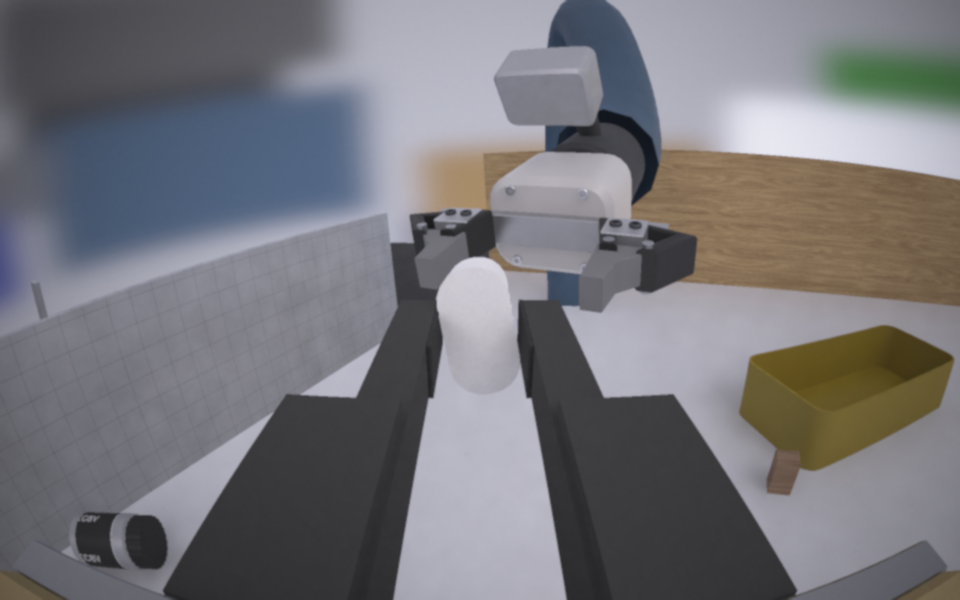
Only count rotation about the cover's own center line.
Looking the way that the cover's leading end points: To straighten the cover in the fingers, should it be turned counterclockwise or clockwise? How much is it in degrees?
10 degrees clockwise

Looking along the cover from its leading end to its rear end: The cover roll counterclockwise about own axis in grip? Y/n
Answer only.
No

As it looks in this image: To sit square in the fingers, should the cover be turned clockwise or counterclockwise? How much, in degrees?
10 degrees clockwise
